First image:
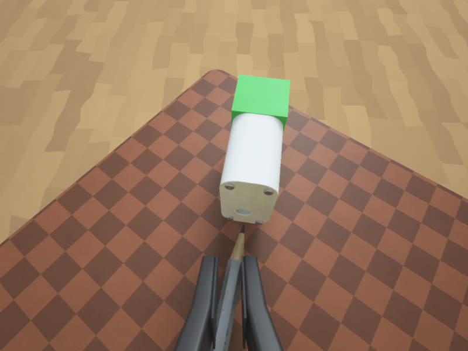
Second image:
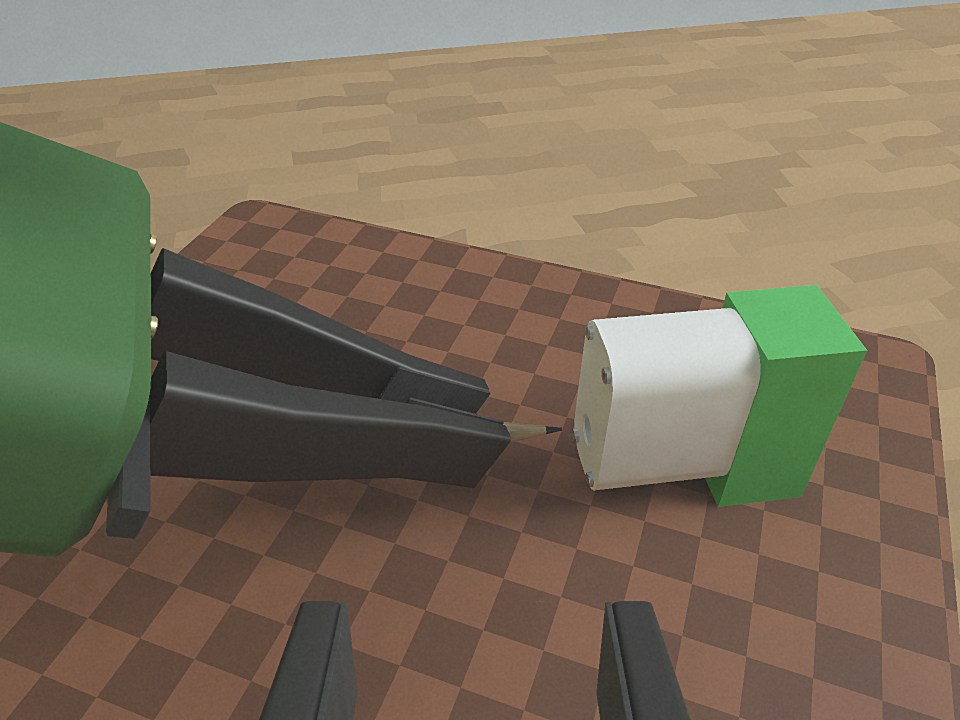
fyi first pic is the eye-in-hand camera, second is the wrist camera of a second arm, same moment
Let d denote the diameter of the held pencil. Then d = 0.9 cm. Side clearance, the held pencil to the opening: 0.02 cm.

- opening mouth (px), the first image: [243, 212]
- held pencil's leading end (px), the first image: [243, 225]
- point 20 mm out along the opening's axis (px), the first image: [238, 244]
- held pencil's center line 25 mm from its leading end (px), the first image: [234, 268]
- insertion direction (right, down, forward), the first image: [0.15, -0.86, 0.48]
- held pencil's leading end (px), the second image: [561, 429]
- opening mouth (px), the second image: [586, 429]
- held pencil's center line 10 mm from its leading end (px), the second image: [530, 431]
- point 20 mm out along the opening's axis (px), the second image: [526, 436]
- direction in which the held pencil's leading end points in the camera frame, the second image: [1.00, -0.05, 0.07]
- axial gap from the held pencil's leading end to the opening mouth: 8.8 mm
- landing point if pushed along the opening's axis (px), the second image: [588, 426]
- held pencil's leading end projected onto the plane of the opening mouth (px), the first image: [245, 211]
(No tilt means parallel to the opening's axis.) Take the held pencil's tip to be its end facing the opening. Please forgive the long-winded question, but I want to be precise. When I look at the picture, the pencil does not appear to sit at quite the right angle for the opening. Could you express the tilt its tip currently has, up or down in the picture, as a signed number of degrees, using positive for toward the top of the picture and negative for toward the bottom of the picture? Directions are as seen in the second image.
-2°
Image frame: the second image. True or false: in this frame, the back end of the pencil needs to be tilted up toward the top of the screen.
False
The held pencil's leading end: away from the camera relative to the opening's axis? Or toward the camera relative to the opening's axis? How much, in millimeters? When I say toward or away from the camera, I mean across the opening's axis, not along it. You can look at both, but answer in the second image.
3.2 mm toward
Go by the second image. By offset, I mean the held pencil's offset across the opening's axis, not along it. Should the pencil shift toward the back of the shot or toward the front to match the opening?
Toward the back
